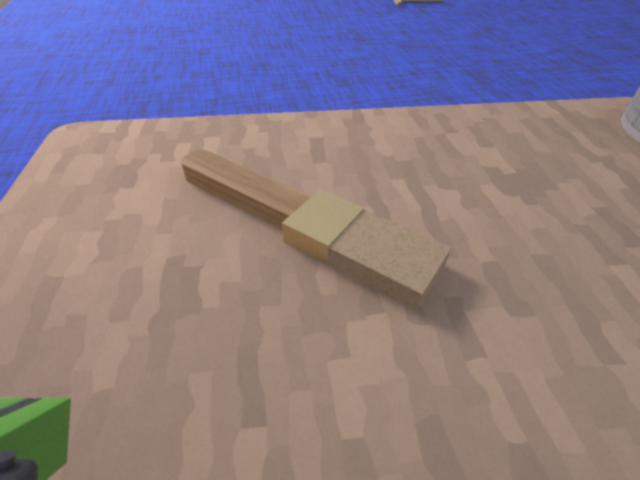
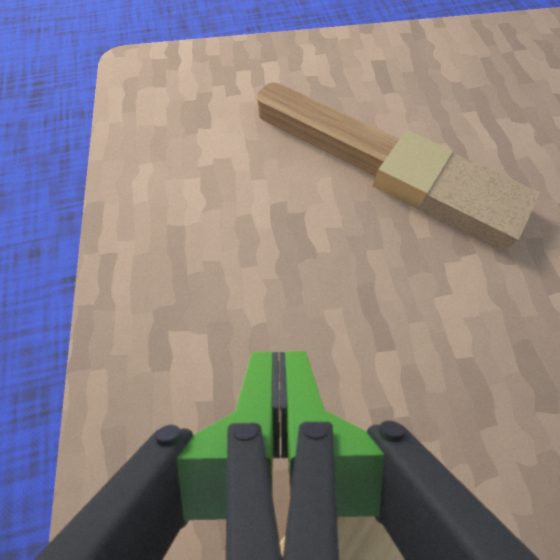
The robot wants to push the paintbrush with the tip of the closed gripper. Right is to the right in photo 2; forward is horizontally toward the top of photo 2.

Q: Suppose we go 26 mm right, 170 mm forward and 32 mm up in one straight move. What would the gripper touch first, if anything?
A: Nothing
